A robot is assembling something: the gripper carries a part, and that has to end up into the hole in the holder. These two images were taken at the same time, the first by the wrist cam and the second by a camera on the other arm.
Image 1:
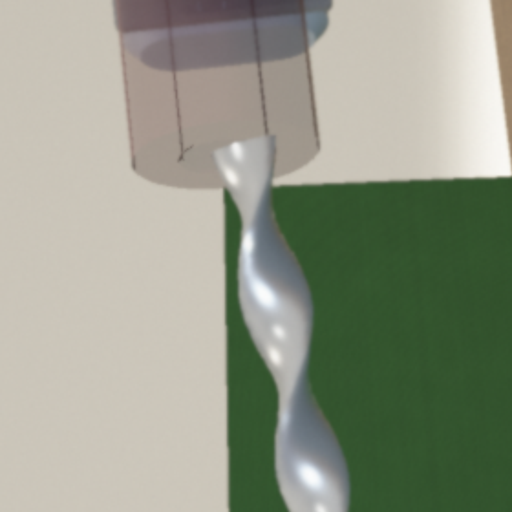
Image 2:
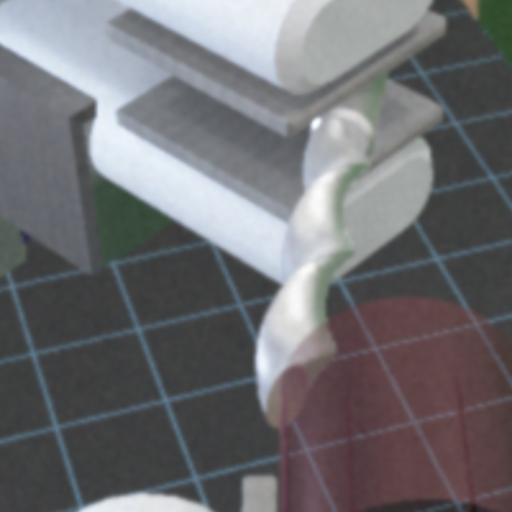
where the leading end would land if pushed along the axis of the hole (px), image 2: (287, 416)
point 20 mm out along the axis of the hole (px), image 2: (388, 231)
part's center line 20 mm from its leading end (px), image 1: (291, 372)

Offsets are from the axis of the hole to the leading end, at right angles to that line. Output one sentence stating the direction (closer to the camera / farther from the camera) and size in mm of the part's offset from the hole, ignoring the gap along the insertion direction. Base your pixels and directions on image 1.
The part is 8 mm closer to the camera.

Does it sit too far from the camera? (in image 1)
No.
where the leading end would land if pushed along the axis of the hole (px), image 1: (240, 121)
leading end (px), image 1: (243, 145)
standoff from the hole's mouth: 2 mm
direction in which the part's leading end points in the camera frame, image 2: [-0.11, 0.53, -0.84]

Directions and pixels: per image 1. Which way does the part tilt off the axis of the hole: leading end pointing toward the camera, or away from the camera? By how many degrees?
7.3° toward

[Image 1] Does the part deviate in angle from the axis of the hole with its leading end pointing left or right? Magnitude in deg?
5.8° left

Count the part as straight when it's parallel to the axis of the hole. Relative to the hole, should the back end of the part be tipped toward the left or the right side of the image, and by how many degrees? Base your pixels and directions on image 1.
Toward the left side, 5.8 degrees
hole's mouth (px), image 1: (226, 157)
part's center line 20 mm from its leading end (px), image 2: (317, 256)

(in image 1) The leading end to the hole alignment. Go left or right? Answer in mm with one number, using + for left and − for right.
+2

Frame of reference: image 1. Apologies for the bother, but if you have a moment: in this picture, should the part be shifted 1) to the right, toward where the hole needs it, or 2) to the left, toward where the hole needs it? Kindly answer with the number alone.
2
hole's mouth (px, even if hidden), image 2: (403, 394)
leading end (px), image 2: (286, 396)
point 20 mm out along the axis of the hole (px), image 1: (248, 368)

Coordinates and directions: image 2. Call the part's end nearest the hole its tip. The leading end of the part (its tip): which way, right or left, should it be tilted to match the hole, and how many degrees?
Right, 7.2°

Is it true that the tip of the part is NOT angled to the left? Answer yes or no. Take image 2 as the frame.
no
